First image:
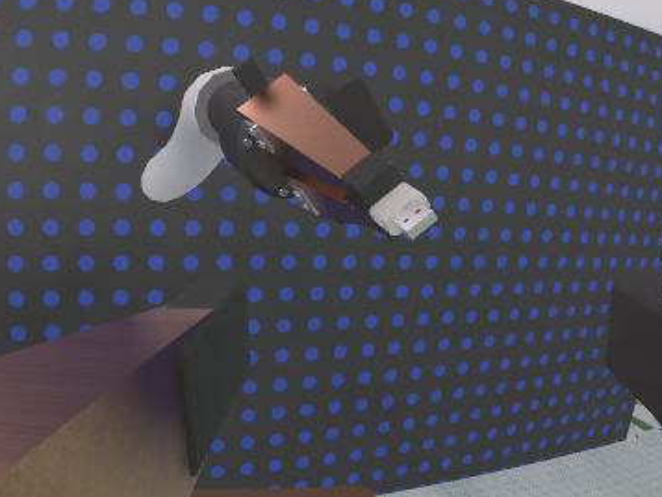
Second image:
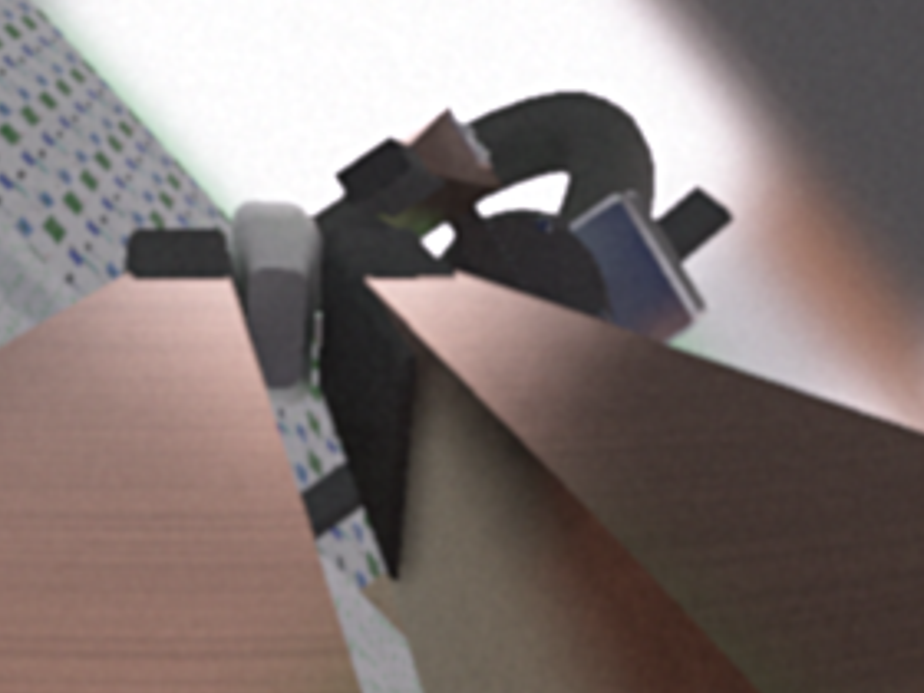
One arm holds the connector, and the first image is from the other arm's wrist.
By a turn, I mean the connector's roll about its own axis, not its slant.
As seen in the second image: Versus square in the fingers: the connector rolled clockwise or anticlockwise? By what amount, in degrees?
clockwise, 2.3 degrees
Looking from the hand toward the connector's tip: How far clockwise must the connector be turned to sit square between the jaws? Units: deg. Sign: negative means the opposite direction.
-2.3
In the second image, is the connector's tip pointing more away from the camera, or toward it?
away
